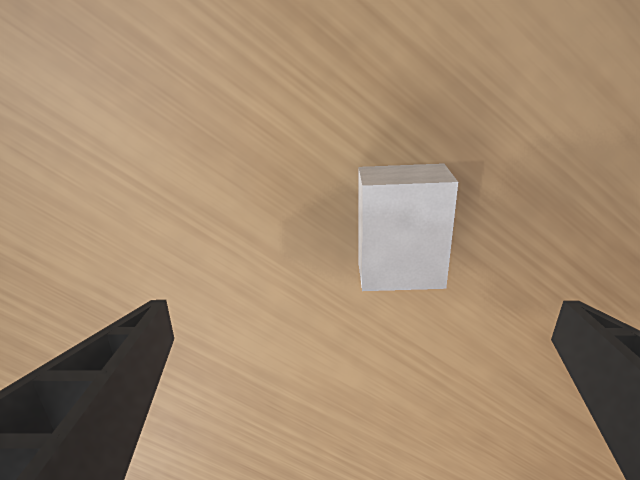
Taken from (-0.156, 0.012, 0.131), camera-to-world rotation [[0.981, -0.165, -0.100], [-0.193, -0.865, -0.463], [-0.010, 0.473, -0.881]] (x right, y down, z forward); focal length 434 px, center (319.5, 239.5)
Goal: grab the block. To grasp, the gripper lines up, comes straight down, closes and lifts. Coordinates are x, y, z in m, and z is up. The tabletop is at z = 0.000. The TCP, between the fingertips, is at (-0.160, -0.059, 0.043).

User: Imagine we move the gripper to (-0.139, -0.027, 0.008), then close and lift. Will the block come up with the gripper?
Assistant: No

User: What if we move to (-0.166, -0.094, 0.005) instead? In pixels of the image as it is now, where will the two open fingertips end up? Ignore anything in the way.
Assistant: (220, 332) and (486, 332)

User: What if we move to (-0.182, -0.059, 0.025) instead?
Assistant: (118, 292) and (450, 293)

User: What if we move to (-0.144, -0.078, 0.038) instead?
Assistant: (250, 352) and (600, 353)
